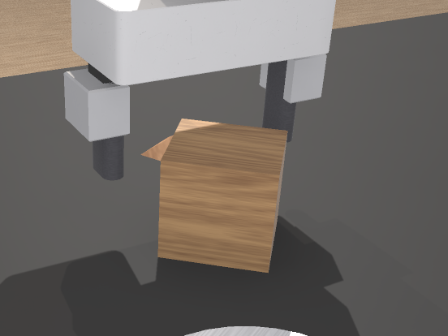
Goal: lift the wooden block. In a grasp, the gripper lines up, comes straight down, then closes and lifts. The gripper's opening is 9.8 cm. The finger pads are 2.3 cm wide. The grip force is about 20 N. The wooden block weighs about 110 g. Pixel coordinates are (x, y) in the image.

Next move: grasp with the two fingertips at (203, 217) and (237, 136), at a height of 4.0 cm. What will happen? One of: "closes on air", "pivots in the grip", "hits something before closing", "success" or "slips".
success
